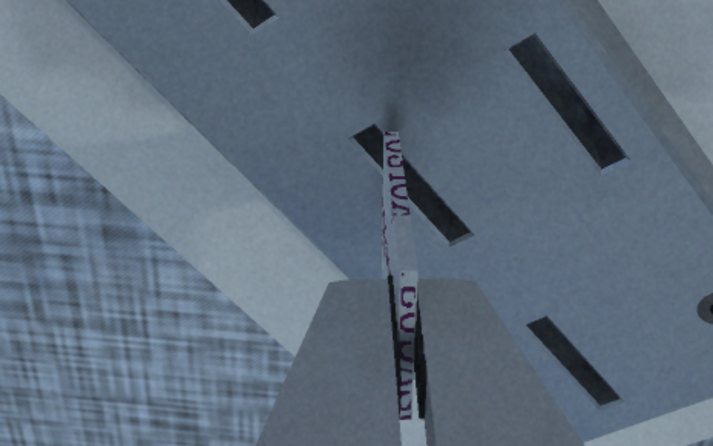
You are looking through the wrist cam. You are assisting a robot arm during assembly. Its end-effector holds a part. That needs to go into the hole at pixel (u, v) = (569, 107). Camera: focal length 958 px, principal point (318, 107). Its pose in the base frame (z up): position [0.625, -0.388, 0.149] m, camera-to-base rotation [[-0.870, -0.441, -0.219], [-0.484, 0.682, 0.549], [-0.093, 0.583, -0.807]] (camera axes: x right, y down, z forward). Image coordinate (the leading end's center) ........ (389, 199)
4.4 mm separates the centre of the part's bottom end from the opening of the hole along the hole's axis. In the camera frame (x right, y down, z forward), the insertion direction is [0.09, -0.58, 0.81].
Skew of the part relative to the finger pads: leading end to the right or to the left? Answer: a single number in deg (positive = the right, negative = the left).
-0.6
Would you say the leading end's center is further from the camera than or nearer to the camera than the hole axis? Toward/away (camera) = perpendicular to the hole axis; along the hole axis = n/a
further
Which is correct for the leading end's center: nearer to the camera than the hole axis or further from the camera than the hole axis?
further
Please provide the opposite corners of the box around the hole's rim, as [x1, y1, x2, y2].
[509, 37, 626, 171]
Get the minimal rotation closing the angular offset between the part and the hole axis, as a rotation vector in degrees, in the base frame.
[-9, 1, 0]
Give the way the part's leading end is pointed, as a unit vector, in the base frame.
[0.02, 0.15, -0.99]
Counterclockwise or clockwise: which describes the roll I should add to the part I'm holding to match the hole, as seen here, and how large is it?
Counterclockwise, 37.0°.
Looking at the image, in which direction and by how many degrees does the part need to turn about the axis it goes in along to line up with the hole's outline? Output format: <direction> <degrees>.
counterclockwise 37.0
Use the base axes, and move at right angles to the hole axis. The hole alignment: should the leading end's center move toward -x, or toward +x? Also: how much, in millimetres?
14.1 mm -x
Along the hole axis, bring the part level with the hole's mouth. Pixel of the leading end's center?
(390, 180)
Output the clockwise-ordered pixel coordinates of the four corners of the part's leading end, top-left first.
(383, 130), (398, 130), (395, 263), (381, 263)
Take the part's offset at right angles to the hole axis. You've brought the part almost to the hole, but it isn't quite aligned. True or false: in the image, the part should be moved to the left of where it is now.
False
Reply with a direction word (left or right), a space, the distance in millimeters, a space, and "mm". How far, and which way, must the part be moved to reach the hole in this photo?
right 26.8 mm
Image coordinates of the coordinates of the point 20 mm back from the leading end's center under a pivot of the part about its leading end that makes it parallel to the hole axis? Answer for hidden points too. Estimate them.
(384, 298)
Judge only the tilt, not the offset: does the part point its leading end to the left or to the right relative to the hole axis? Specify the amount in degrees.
6.2° left
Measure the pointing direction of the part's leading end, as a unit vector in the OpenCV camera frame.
[0.00, -0.49, 0.87]
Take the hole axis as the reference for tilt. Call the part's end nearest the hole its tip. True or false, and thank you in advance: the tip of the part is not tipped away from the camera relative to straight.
False
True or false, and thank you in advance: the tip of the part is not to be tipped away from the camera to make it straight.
True
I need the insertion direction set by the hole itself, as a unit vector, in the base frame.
[0.00, 0.00, -1.00]
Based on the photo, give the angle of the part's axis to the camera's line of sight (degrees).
34.7
